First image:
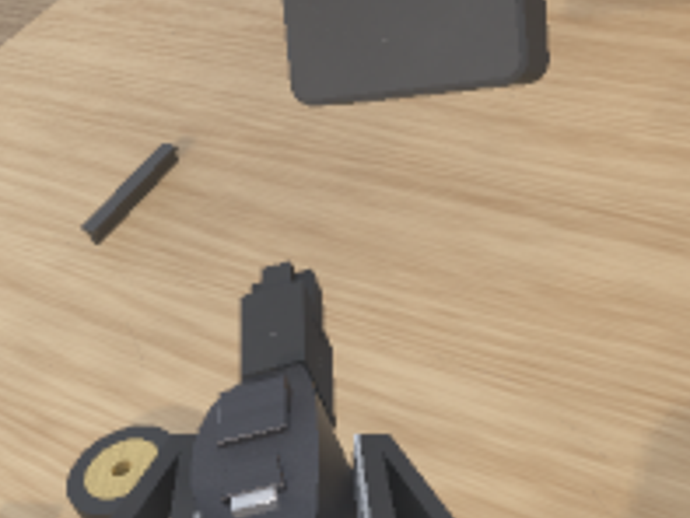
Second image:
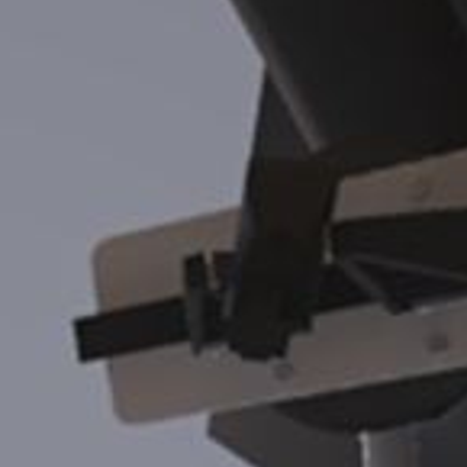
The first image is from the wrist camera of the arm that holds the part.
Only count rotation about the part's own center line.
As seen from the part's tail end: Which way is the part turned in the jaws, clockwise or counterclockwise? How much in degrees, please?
19 deg counterclockwise
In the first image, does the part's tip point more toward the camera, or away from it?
away
